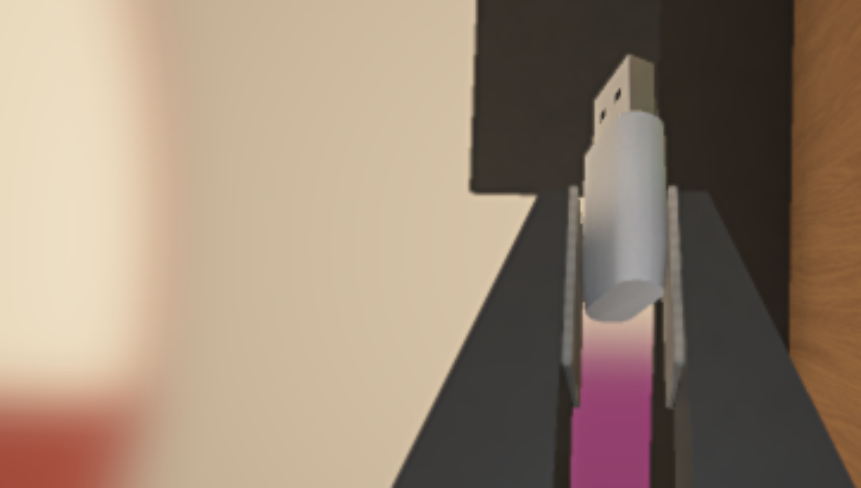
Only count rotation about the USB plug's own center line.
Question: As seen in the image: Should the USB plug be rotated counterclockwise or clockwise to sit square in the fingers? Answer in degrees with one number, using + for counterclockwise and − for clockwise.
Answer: +28
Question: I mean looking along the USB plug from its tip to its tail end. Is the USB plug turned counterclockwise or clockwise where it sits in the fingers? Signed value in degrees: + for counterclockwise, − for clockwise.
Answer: +28
